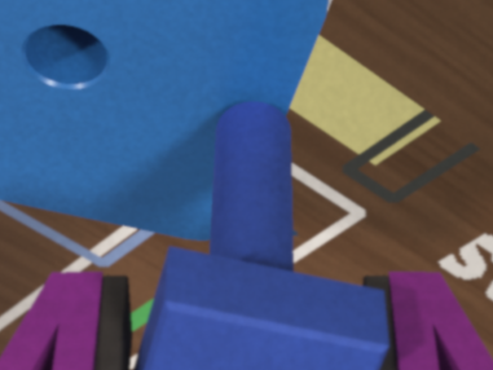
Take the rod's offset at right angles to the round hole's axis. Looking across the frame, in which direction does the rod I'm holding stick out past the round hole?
To the right.

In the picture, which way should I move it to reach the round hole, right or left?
left

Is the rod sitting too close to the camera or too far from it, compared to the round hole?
Too far

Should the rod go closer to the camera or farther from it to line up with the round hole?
Closer

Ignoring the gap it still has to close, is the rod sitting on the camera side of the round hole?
No

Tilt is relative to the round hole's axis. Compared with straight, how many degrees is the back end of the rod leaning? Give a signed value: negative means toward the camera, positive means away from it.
-12°

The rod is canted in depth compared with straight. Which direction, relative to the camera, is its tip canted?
Away from the camera
